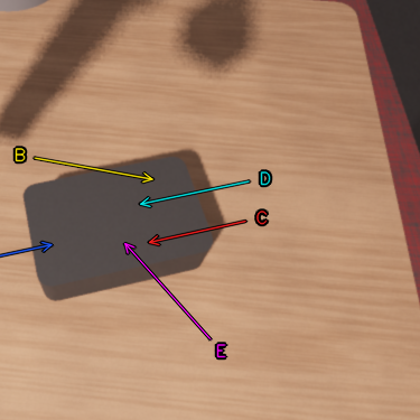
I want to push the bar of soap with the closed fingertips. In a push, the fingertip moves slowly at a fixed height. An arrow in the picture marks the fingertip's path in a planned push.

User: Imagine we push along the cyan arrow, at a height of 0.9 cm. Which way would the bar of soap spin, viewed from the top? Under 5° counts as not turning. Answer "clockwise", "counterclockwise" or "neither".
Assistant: counterclockwise
